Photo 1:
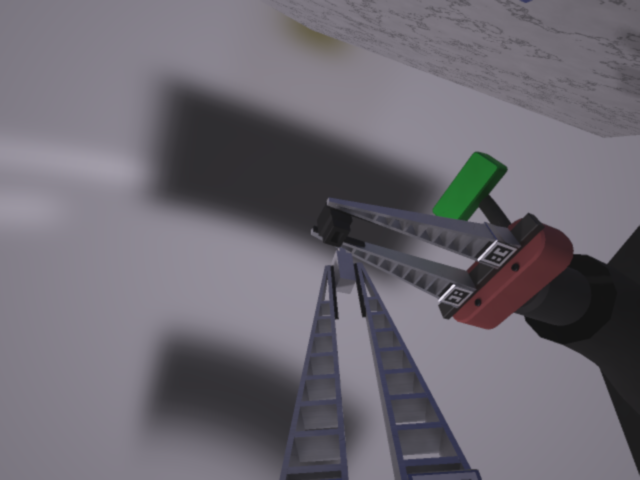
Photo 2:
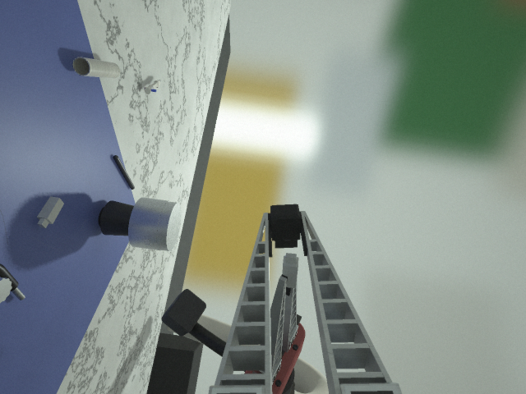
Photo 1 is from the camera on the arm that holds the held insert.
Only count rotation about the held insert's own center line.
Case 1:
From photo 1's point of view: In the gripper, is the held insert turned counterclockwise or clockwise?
clockwise

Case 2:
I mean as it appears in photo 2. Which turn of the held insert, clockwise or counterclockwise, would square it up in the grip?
clockwise

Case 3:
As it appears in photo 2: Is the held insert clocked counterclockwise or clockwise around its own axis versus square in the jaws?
counterclockwise
